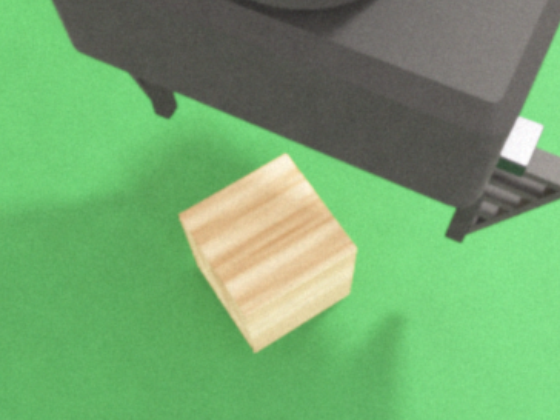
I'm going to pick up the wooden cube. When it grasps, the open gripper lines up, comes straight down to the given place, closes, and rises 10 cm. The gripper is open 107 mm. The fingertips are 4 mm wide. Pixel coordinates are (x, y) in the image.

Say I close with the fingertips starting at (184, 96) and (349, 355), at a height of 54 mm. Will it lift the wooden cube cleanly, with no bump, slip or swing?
No.
